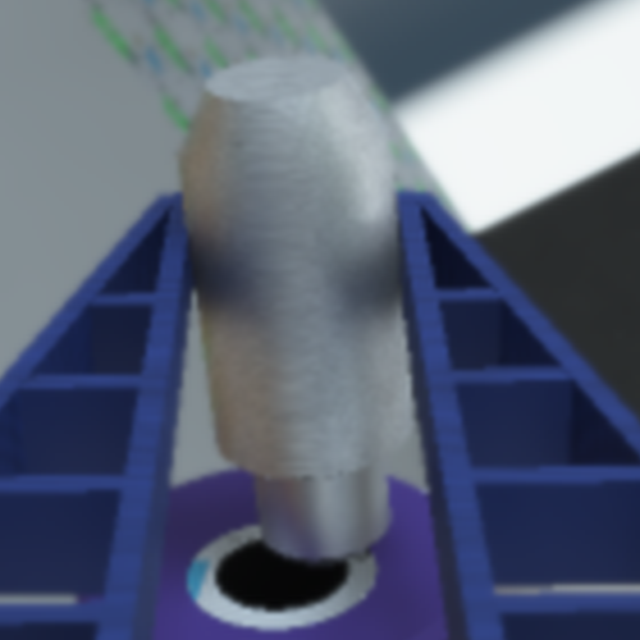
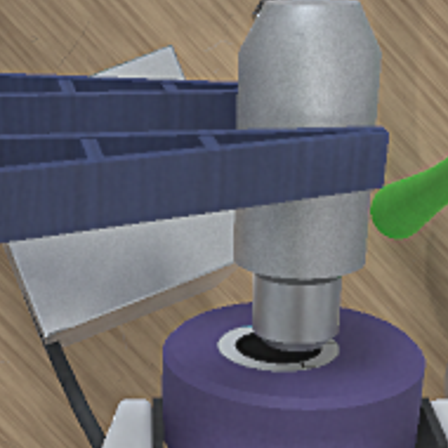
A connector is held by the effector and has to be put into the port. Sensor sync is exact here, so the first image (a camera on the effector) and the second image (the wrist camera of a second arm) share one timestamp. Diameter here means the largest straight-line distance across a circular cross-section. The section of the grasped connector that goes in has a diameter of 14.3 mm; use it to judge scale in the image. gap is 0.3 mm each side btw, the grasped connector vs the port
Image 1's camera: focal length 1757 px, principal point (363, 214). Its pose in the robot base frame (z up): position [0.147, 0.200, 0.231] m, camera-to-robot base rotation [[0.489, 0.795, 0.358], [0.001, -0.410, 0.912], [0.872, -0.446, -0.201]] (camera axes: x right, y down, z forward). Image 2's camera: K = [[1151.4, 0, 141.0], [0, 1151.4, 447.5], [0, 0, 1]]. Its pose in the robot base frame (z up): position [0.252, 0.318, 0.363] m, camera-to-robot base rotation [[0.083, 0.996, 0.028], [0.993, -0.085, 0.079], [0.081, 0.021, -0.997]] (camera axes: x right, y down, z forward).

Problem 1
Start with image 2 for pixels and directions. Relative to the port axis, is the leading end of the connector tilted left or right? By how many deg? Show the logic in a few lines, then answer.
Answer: Leading end at (294, 340)
50 mm back along its center line: (311, 23)
If it were straight, that would be at (315, 25)
The difference has a component of 4.6 px left
At about 6.83 px/mm, that's 4.6 / 6.83 = 0.7 mm
Its back end leans asin(0.7 / 50) = 1° that way, so its leading end points right
=> 1° right
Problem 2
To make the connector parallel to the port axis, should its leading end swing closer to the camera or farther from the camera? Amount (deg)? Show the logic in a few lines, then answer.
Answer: If it were straight, the connector would be seen about 67° from end-on
It's seen about 70° from end-on
Its back end leans 70 - 67 = 3° farther from the camera, so its leading end points closer to the camera
=> 3° farther
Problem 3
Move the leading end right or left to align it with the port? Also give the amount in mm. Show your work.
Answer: Leading end at (294, 340), port at (278, 346)
Gap along the axis ≈ 3.1 mm
Pushed straight in, it lands at (293, 357)
Its miss has a component of 15.6 px right
Scale that way ≈ 5.91 px/mm
Offset = 15.6 / 5.91 = 2.6 mm
=> 2.6 mm left
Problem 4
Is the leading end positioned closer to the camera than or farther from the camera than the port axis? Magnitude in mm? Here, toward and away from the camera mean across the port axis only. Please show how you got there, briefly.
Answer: Image 2: leading end at (294, 340), port at (278, 346)
Image 1: leading end at (327, 538), port at (282, 572)
Let g be the gap along the axis, d the offset away from image 2's camera, and s the offset to the right in image 2
s ≈ 2.6 mm
In image 2 it looks 1.1 mm out along the axis: 0.92 g + 0.39 d = 1.1
In image 1 it looks 5.1 mm across the axis (right is positive): -0.95 d + 0.32 s = 5.1
Solving: g = 3.1 mm, d = -4.5 mm
=> 4.5 mm closer
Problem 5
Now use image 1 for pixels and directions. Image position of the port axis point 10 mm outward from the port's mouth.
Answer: (276, 493)
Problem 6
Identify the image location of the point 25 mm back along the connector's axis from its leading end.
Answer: (304, 333)
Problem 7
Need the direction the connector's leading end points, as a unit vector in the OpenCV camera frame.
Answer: [0.09, 0.92, 0.38]
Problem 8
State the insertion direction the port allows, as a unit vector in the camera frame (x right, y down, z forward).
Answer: [0.04, 0.93, 0.38]
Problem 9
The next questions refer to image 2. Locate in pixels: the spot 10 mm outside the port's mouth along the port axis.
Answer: (281, 291)
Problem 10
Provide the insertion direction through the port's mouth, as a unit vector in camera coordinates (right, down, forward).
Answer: [0.00, 0.88, 0.47]
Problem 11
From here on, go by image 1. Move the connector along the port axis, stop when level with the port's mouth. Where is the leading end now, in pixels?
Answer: (328, 563)
